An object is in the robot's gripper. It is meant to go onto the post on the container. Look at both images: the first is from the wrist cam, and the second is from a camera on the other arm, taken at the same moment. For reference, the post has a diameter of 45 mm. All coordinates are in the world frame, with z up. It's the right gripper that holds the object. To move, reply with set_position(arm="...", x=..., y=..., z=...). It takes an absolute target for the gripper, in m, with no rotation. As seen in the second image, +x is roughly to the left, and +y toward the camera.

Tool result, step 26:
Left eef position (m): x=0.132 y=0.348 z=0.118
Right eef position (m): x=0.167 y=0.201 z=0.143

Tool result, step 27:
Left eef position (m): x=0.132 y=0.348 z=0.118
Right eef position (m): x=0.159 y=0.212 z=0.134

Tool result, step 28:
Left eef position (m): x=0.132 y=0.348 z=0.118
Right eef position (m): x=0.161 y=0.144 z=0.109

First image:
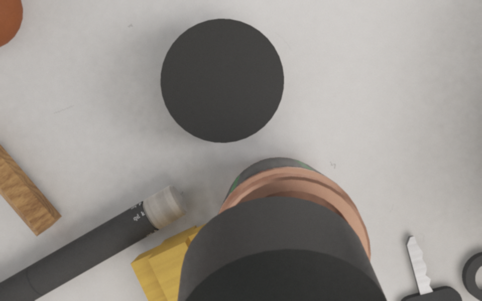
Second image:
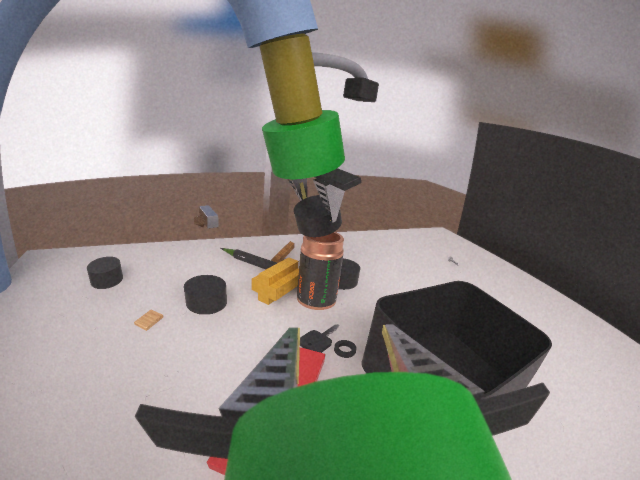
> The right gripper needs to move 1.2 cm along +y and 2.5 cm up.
set_position(arm="right", x=0.161, y=0.156, z=0.134)
